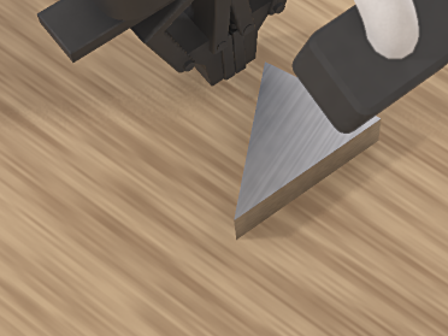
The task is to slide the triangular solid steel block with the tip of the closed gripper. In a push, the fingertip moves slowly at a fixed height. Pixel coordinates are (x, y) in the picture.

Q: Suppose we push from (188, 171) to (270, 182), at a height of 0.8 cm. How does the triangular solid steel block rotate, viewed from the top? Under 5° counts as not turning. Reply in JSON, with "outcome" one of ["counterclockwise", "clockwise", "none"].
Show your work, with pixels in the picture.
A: In the picture, it goes mostly right.
The center of mass is at (294, 142).
The push's line passes below the center of mass.
Pushing right, below the center of mass, turns it counterclockwise.
Answer: {"outcome": "counterclockwise"}
